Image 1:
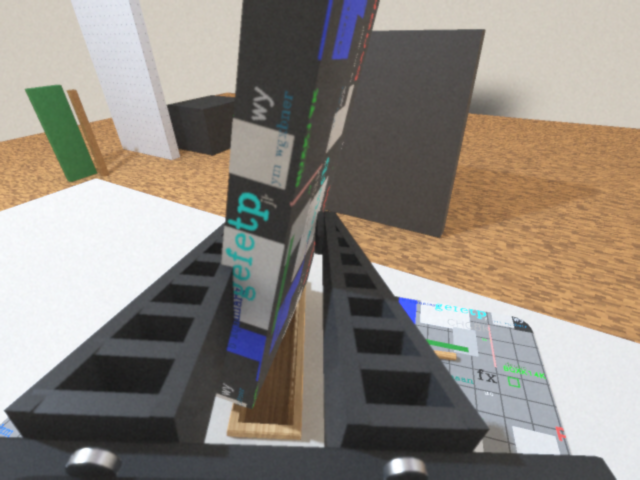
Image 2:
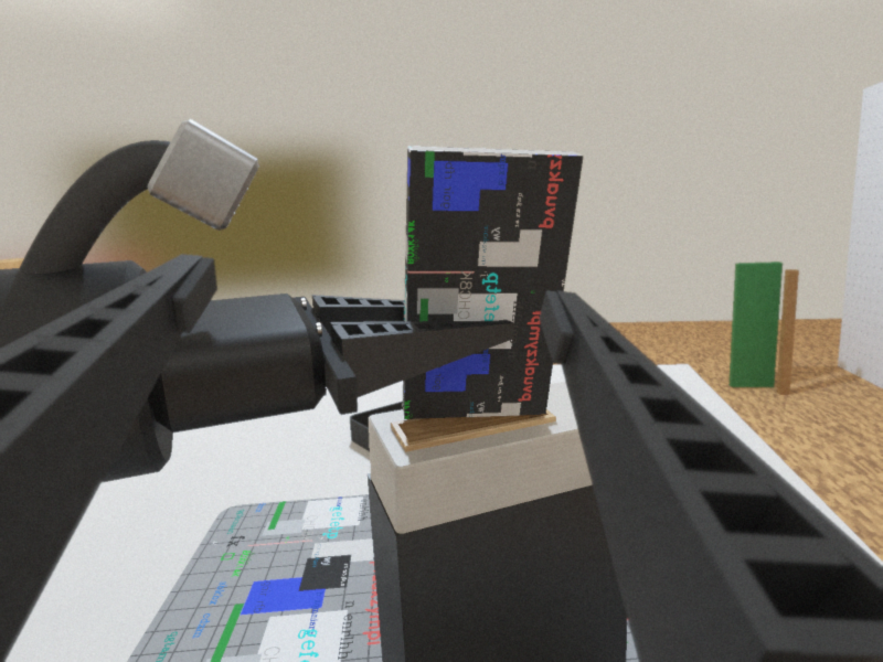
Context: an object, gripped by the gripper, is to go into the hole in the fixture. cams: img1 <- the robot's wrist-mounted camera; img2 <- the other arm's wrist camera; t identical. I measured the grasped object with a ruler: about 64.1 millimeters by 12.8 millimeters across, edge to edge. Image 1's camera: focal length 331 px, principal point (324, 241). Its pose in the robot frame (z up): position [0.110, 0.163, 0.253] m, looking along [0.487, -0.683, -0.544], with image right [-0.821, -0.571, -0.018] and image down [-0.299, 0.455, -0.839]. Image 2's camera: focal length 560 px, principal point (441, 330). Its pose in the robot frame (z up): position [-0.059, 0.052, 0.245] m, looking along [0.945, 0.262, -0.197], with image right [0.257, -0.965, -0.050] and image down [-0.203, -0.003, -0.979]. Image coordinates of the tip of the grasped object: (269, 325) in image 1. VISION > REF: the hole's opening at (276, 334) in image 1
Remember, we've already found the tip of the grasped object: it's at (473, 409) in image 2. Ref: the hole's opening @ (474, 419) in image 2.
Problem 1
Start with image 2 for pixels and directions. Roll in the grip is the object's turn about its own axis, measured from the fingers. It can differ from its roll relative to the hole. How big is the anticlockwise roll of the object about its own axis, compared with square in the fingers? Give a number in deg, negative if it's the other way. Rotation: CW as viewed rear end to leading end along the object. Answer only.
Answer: -14

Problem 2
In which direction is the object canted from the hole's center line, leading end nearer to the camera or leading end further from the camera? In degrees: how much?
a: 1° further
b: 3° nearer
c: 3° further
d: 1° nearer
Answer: c

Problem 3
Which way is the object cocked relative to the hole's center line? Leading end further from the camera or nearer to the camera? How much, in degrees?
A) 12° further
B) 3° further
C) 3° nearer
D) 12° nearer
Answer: B

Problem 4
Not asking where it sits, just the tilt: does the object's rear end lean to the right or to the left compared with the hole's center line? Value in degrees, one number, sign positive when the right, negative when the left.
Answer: 2

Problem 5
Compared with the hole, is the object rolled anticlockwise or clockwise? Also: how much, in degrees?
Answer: Clockwise, 14°

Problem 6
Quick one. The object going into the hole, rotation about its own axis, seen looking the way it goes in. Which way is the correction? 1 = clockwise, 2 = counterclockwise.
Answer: 2
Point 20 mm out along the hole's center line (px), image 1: (281, 294)
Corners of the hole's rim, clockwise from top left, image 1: (265, 275), (300, 279), (293, 425), (237, 422)
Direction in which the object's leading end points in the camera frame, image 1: [-0.22, 0.82, 0.52]
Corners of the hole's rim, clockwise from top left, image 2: (397, 423), (530, 399), (548, 414), (409, 442)
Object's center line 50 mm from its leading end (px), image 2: (482, 307)
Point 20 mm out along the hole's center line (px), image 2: (476, 379)
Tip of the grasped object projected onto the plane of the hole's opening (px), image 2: (473, 415)
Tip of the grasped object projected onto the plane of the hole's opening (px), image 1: (269, 332)

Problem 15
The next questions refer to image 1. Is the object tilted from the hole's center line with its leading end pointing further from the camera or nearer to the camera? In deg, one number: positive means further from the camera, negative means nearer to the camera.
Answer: 0
